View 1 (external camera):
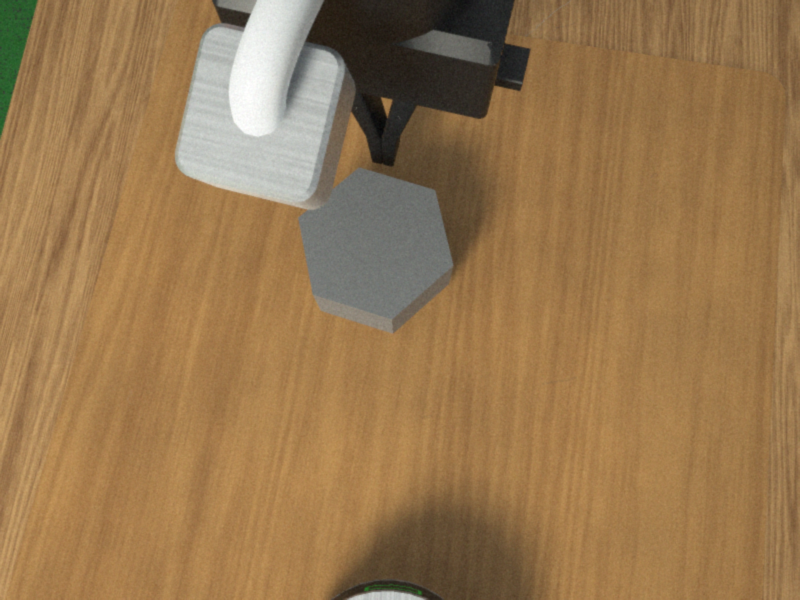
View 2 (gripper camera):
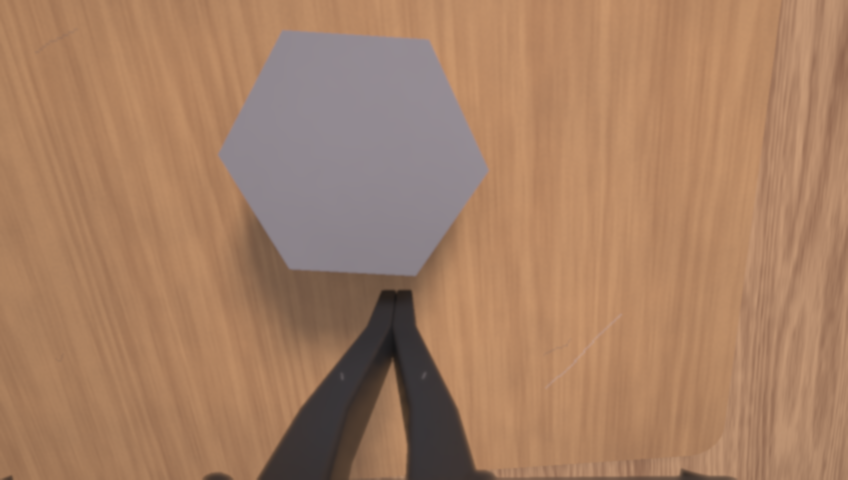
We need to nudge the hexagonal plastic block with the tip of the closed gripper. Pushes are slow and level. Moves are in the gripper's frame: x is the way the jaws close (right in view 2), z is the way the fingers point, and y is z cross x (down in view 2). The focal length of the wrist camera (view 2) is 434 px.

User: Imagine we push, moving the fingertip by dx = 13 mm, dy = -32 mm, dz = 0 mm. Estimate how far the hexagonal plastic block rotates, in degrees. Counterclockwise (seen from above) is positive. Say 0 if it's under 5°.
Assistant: 18

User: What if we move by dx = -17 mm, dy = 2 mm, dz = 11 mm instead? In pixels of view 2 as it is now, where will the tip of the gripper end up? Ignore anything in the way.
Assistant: (355, 300)
